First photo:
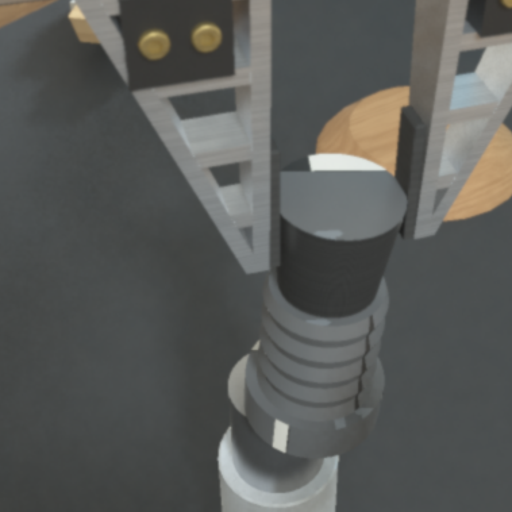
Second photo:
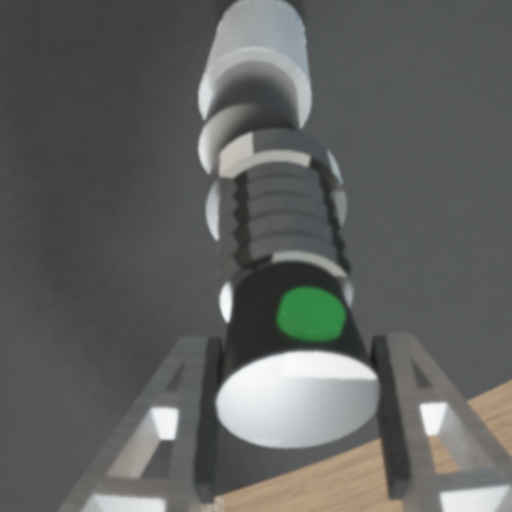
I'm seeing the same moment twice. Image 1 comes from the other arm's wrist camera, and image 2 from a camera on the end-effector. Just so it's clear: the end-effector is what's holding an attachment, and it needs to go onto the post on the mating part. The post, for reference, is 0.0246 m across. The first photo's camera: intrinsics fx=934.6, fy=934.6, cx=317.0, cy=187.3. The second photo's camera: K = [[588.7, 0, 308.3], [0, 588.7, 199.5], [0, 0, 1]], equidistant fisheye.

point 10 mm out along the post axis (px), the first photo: [277, 357]
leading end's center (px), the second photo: [274, 186]
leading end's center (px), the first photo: [311, 401]
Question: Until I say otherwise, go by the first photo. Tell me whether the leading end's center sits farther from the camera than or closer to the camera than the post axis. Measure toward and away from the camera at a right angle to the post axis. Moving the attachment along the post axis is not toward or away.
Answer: closer
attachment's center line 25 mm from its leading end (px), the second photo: [281, 252]
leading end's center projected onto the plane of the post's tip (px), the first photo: [311, 407]
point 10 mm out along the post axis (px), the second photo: [248, 172]
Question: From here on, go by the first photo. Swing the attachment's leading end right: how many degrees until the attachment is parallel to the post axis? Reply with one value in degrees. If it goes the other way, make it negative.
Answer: 4
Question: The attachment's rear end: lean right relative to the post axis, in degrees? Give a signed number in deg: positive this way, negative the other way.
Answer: 4
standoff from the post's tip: 2.1 mm
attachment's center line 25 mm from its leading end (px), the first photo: [321, 330]
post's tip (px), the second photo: [250, 150]
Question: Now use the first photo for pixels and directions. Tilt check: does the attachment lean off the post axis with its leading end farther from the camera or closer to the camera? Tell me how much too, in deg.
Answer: 1° closer
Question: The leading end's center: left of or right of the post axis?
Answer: right
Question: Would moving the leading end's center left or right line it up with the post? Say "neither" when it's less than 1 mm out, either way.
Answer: left
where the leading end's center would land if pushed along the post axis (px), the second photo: [274, 182]
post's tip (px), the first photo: [278, 384]
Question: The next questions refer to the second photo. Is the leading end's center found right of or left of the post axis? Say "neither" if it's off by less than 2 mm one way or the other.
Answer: right
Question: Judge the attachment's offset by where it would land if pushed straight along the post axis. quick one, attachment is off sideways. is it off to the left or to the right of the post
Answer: to the right
